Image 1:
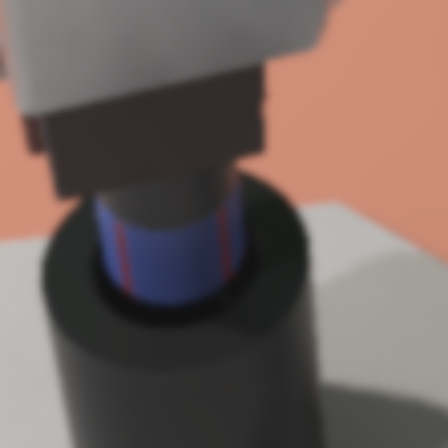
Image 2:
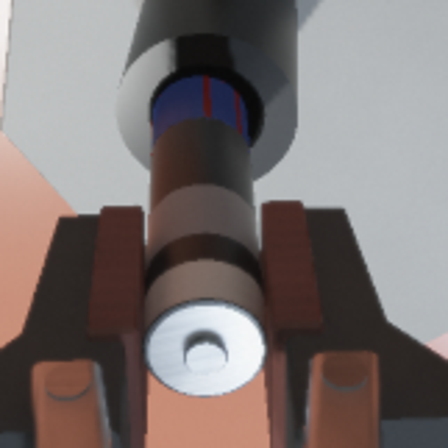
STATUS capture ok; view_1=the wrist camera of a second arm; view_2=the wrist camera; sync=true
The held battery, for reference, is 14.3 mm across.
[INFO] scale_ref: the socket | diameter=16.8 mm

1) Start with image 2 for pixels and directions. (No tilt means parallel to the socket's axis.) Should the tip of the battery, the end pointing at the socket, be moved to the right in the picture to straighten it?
Yes
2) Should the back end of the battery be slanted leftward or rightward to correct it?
It should be slanted leftward.
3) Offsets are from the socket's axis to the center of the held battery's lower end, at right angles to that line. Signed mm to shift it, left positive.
-1.1 mm
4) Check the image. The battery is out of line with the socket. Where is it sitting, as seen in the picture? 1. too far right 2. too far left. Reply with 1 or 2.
2
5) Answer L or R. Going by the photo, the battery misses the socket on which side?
L
